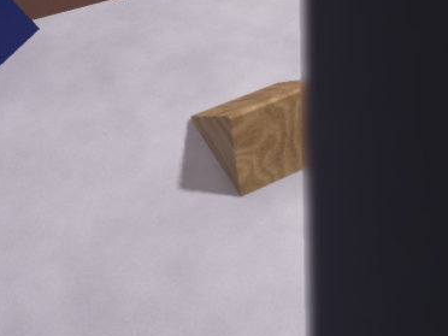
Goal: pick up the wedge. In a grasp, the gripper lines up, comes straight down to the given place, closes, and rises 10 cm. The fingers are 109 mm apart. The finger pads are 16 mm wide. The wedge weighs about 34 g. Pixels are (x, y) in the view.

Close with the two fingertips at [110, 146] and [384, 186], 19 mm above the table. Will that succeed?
No.
